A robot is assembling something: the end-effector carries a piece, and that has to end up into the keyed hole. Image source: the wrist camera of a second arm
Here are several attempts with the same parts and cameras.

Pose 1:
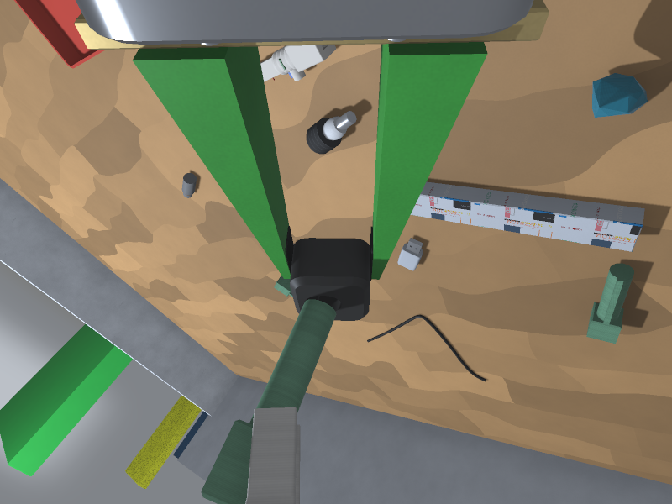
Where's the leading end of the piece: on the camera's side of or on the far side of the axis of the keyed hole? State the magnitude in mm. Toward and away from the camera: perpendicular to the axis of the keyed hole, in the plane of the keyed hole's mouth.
Camera's side, 1.5 mm
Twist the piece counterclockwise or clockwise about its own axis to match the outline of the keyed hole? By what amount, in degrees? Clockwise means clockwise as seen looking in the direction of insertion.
Counterclockwise, 6 degrees
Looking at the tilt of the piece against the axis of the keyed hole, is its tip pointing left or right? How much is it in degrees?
Right, 18 degrees
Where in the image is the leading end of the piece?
(320, 309)
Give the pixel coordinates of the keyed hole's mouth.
(323, 304)
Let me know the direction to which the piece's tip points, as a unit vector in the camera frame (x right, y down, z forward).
[0.33, -0.75, 0.57]
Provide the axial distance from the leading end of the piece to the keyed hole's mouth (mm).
2.9 mm

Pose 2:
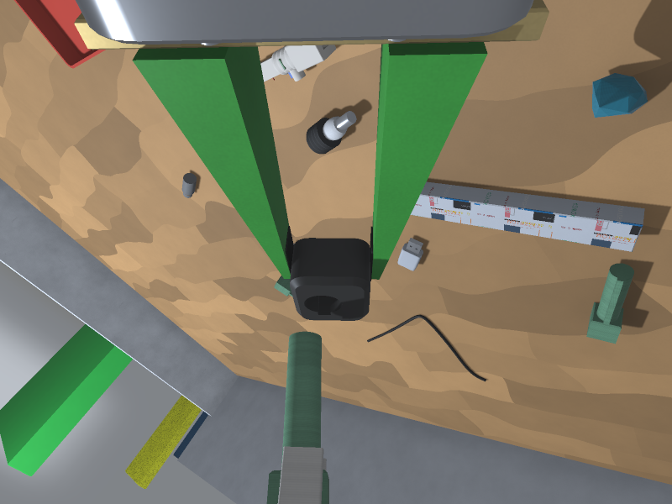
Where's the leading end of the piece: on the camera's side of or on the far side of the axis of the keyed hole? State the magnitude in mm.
Far side, 12.1 mm
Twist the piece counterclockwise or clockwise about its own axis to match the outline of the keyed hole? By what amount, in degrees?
Counterclockwise, 1 degree
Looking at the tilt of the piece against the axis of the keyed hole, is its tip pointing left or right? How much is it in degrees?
Left, 2 degrees
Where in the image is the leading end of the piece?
(305, 338)
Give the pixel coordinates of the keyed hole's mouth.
(323, 304)
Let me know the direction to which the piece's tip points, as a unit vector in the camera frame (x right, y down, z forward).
[-0.01, -0.81, 0.58]
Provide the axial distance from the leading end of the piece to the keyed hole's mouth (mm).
9.9 mm

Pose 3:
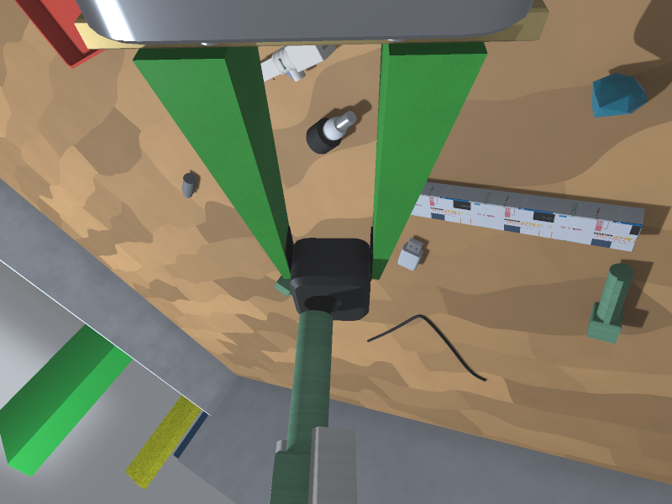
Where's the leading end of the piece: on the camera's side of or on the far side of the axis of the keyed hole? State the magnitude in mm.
Far side, 0.9 mm
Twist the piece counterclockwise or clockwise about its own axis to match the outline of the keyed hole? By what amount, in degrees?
Counterclockwise, 5 degrees
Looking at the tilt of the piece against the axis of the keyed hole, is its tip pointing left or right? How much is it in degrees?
0 degrees
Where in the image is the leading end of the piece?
(316, 318)
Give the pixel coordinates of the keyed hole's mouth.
(323, 304)
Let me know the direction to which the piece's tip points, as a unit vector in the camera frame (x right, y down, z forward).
[0.04, -0.82, 0.57]
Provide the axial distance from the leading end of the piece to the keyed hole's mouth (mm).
5.6 mm

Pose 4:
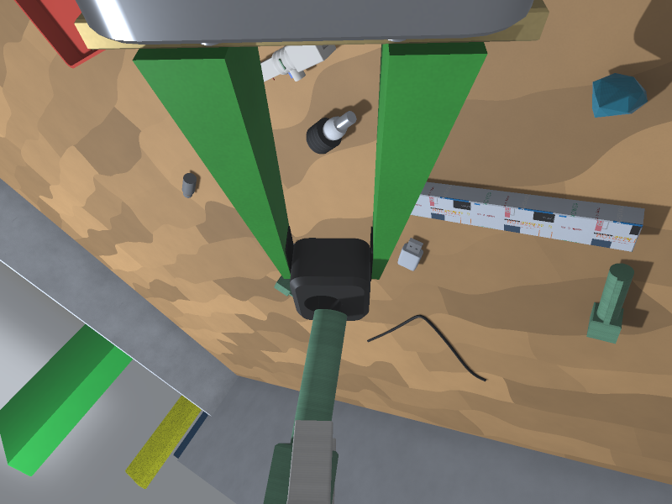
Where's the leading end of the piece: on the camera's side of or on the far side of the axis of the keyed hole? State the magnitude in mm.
Far side, 3.5 mm
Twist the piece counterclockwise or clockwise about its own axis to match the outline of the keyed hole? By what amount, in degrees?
Clockwise, 8 degrees
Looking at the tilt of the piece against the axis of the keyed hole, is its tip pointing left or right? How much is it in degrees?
Right, 7 degrees
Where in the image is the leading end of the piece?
(330, 314)
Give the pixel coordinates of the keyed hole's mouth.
(323, 304)
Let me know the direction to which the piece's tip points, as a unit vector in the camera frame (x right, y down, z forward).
[0.16, -0.90, 0.40]
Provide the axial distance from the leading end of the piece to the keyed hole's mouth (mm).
2.4 mm

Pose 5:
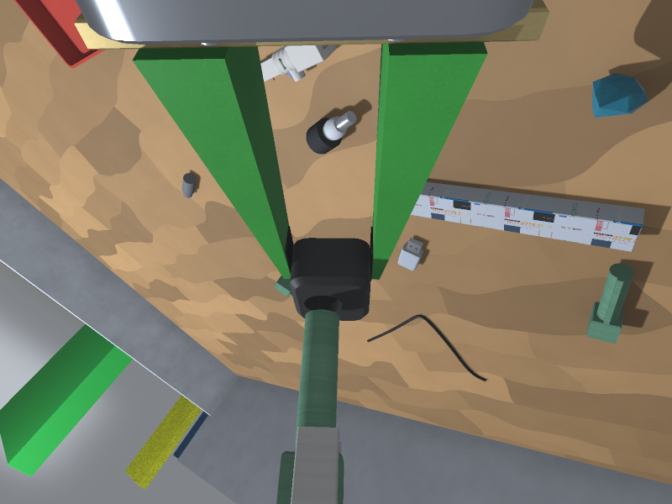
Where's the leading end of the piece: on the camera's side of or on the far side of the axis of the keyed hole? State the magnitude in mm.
0.0 mm
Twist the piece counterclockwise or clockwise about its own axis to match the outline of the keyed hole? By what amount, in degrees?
0 degrees
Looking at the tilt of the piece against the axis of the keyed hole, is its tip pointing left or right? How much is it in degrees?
0 degrees
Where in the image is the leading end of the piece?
(322, 317)
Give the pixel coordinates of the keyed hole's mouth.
(323, 304)
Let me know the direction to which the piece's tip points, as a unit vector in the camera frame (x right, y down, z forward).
[0.03, -0.83, 0.56]
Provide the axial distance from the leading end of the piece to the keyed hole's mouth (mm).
5.5 mm

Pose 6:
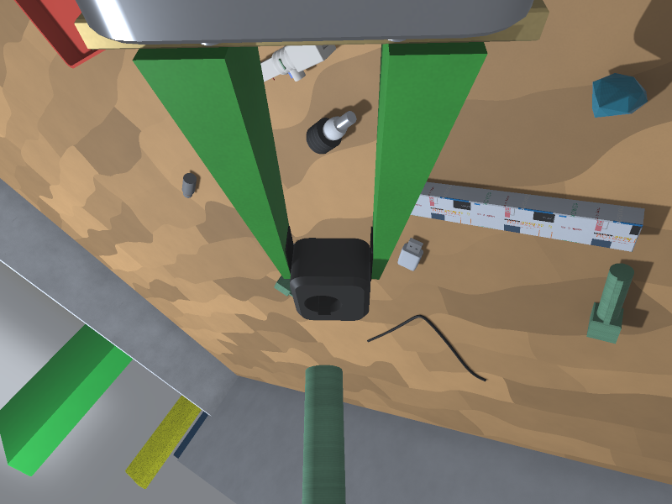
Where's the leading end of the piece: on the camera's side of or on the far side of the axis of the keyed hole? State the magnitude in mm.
Camera's side, 0.6 mm
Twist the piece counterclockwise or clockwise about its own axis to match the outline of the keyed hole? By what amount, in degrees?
Clockwise, 7 degrees
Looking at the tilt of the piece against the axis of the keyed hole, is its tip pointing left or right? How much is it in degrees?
Left, 3 degrees
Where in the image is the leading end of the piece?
(323, 370)
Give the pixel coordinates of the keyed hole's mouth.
(323, 304)
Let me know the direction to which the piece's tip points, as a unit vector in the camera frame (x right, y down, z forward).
[-0.02, -0.83, 0.56]
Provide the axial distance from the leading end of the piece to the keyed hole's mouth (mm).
26.9 mm

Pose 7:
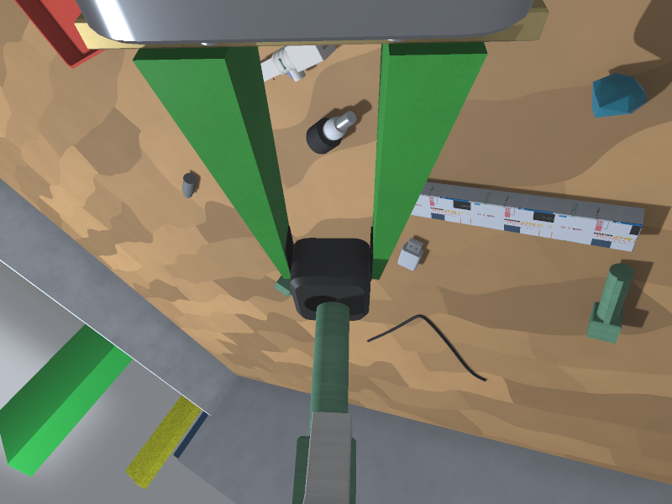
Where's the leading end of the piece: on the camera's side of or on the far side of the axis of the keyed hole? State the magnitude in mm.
Far side, 3.1 mm
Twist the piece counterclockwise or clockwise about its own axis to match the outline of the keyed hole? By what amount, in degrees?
Counterclockwise, 1 degree
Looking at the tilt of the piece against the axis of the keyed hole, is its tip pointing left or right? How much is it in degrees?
0 degrees
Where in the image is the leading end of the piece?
(333, 309)
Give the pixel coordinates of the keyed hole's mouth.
(323, 304)
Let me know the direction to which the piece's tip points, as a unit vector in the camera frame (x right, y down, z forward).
[0.03, -0.83, 0.56]
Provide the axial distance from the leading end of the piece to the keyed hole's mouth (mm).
0.5 mm

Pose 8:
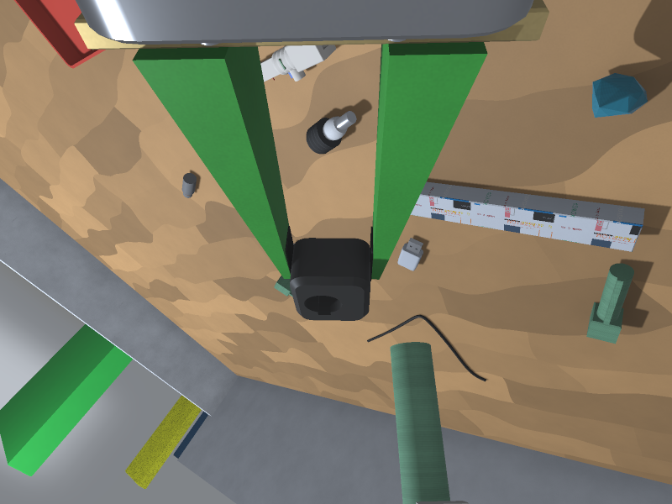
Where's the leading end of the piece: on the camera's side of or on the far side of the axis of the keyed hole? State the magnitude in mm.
Camera's side, 14.7 mm
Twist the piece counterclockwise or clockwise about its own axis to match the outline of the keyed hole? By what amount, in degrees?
Counterclockwise, 12 degrees
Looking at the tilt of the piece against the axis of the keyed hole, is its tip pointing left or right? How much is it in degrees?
Left, 3 degrees
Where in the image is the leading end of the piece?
(410, 346)
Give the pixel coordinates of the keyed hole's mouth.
(323, 304)
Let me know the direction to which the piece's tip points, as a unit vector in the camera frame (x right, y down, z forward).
[-0.02, -0.90, 0.44]
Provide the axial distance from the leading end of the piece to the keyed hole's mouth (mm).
22.9 mm
